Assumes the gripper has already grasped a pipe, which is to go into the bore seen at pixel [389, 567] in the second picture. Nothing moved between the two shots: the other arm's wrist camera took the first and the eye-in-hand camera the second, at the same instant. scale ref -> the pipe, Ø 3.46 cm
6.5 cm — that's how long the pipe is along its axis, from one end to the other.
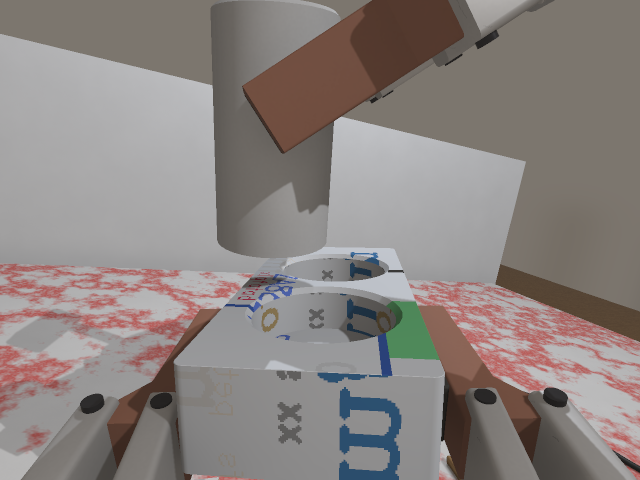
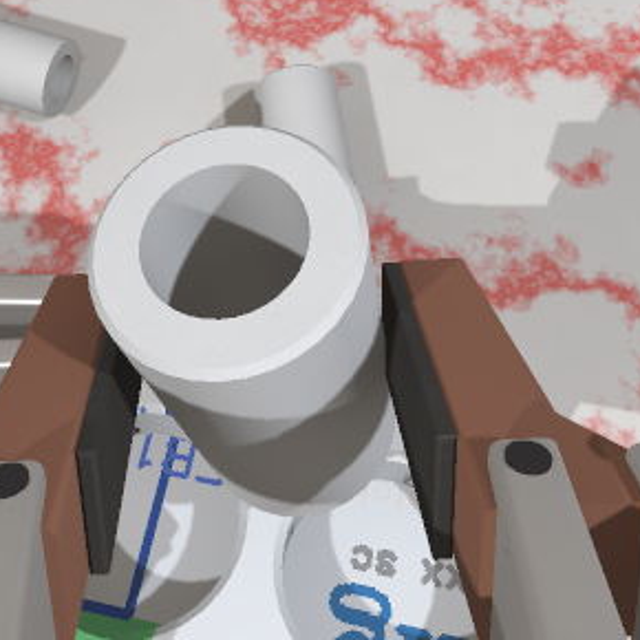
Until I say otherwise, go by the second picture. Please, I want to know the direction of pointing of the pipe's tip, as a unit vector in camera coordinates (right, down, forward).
[0.17, 0.59, 0.79]

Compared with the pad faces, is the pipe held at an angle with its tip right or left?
Right

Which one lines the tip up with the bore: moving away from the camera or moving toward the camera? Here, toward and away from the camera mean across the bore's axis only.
Toward

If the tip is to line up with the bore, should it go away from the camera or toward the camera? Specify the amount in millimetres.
Toward, 18.0 mm

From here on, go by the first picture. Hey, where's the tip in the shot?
(272, 238)

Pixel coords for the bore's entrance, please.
(333, 265)

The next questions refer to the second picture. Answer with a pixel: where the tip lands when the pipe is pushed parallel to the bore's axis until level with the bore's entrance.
(296, 439)

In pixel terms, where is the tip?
(296, 412)

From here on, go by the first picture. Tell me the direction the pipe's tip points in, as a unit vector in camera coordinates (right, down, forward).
[-0.05, 0.94, 0.33]

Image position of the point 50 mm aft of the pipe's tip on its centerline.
(275, 70)

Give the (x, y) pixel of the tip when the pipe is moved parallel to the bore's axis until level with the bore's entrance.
(273, 279)

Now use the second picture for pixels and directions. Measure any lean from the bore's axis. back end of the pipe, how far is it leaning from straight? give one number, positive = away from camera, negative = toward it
-4°

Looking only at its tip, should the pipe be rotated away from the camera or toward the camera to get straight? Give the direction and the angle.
Toward the camera, 4°

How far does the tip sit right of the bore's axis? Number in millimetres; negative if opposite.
-20.3

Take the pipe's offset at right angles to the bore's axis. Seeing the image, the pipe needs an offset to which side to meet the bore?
The right

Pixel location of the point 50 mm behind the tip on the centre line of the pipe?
(245, 290)

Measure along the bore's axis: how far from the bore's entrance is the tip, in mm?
13.9 mm

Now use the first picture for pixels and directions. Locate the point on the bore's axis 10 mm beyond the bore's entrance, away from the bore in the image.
(333, 239)

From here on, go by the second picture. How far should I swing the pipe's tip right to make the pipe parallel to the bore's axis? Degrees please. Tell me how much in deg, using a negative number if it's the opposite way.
-8

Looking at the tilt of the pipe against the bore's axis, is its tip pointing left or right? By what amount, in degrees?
Right, 8 deg
